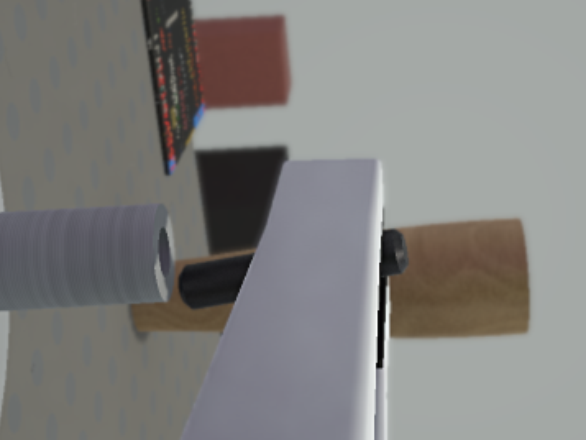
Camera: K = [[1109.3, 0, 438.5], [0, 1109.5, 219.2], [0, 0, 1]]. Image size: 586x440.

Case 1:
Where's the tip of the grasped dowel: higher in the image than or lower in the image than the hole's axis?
lower
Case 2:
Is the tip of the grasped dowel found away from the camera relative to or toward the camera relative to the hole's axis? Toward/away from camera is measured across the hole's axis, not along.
away
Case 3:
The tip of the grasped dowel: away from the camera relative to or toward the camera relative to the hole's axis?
away
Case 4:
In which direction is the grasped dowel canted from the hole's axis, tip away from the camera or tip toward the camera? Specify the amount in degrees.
away, 7 degrees
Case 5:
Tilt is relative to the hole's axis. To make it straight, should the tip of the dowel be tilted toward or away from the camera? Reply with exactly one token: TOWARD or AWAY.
TOWARD
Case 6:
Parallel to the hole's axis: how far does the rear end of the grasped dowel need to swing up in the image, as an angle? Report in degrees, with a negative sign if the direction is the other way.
-7
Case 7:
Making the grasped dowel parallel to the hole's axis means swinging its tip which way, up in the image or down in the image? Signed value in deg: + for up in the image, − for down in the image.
7
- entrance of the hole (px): (164, 252)
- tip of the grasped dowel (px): (183, 288)
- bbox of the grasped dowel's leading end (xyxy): [177, 272, 189, 304]
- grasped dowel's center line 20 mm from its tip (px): (306, 266)
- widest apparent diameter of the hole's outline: 51 px
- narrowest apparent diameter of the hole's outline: 11 px
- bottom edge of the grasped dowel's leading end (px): (186, 304)
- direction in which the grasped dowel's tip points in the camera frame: [-0.98, 0.17, 0.09]
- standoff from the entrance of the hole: 1.6 mm
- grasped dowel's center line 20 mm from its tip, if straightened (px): (310, 281)
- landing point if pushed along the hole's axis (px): (173, 289)
